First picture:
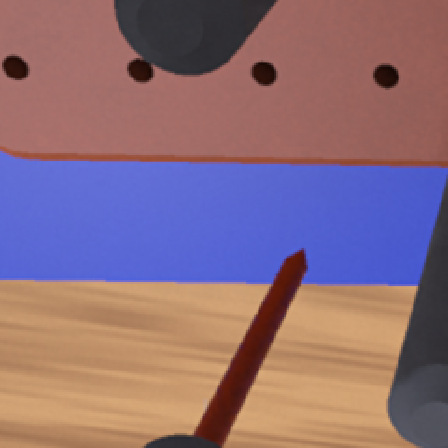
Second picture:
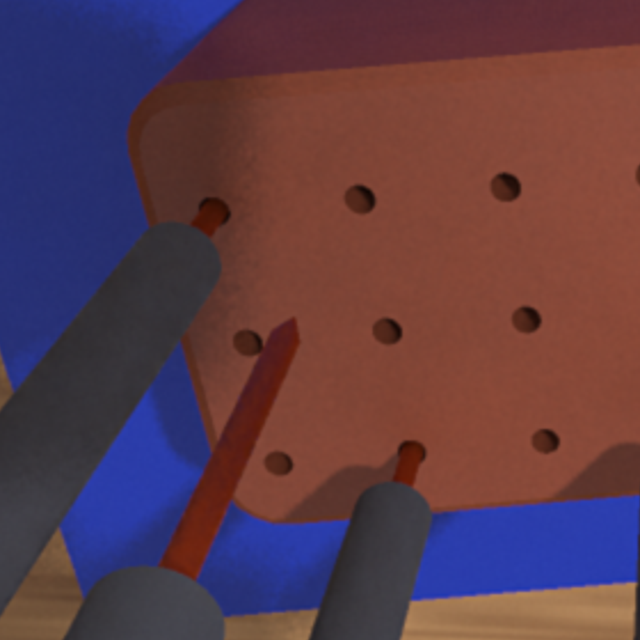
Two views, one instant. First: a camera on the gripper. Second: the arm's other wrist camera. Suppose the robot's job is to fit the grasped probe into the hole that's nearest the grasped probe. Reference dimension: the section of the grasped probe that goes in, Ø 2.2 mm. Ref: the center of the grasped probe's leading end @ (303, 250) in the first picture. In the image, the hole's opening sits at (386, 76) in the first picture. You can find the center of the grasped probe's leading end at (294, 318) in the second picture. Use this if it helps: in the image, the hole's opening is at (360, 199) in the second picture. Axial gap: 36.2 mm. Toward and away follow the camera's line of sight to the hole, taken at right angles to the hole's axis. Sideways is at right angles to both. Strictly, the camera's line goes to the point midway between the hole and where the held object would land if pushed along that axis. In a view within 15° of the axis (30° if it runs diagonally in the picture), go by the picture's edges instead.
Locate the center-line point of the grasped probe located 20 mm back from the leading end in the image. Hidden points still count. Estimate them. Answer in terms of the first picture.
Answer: (248, 359)
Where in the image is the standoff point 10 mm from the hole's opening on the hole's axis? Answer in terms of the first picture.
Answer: (372, 107)
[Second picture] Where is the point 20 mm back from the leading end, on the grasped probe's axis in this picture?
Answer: (227, 463)
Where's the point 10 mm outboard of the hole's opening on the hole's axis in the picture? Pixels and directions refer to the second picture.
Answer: (340, 239)
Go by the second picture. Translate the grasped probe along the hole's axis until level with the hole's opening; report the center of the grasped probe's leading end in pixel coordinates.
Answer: (377, 156)
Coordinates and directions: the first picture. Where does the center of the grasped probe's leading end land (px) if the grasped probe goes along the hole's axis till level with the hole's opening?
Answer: (367, 108)
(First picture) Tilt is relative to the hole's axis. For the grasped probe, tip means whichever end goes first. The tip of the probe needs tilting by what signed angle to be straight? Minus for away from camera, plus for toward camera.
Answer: +2°
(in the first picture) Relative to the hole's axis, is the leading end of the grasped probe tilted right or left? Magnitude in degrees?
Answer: 1° right
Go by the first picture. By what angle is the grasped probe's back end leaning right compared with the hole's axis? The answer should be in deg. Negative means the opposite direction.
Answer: -1
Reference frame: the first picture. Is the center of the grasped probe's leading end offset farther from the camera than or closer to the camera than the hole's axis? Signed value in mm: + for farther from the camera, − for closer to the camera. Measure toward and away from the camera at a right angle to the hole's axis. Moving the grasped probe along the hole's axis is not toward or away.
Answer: 4.7
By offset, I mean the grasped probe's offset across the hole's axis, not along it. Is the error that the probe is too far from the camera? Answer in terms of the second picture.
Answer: No
